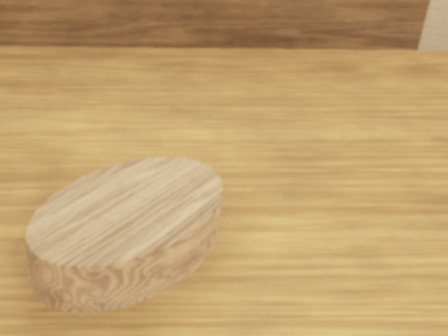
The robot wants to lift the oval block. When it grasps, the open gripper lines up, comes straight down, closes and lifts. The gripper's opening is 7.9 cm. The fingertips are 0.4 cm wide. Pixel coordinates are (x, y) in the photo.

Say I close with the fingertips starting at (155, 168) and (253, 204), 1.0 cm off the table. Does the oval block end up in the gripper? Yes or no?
No
